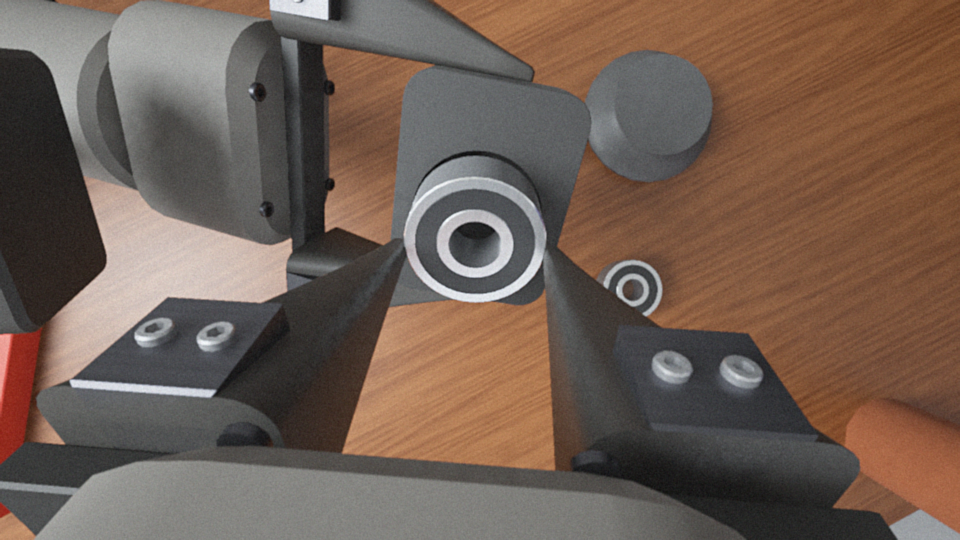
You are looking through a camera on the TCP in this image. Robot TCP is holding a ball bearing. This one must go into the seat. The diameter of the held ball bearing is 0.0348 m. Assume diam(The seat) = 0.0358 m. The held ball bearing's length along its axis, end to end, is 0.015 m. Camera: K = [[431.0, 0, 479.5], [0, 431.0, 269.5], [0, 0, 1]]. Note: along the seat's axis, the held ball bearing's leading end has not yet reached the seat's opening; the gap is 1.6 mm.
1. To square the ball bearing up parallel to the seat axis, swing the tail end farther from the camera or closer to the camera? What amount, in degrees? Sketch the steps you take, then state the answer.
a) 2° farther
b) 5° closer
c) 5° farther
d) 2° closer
If it were straight, the ball bearing would be seen about 21° from end-on
It's seen about 26° from end-on
Its tail end leans 26 - 21 = 5° farther from the camera, so its leading end points closer to the camera
=> b
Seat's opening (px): [477, 215]
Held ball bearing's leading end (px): [476, 218]
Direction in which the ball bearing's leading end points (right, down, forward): [0.02, -0.54, 0.84]
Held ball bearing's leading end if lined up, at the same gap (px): [476, 217]
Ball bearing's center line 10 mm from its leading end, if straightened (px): [475, 232]
